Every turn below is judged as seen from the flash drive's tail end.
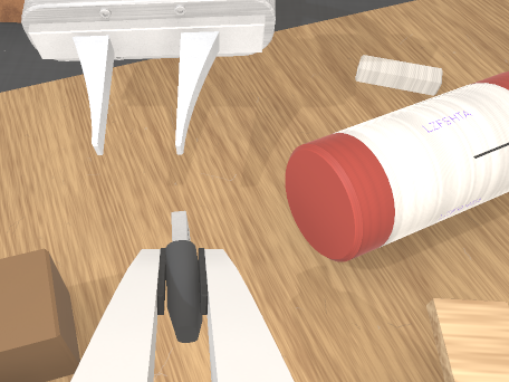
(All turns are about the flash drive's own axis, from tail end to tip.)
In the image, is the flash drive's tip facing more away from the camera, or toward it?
Away

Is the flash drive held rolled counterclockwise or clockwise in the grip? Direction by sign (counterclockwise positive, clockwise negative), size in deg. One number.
6

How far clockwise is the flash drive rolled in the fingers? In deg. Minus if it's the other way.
-6
